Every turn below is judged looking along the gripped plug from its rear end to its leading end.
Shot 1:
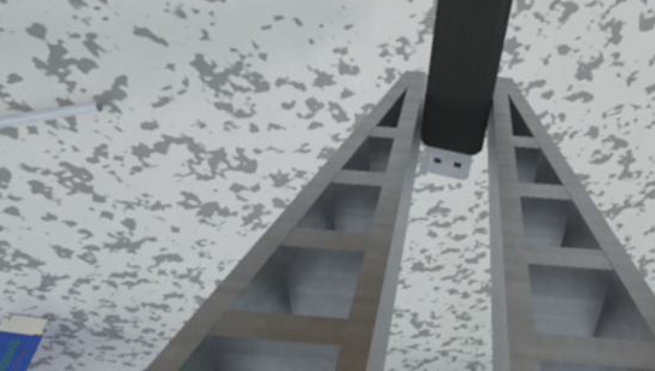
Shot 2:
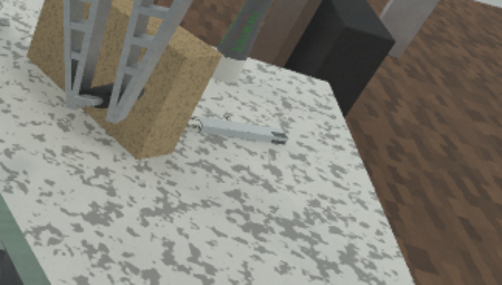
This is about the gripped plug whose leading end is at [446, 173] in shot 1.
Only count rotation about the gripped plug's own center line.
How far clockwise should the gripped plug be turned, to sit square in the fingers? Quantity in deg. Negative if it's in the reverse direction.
-7
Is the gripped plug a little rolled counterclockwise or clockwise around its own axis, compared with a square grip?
Clockwise
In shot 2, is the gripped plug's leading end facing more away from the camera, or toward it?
Toward
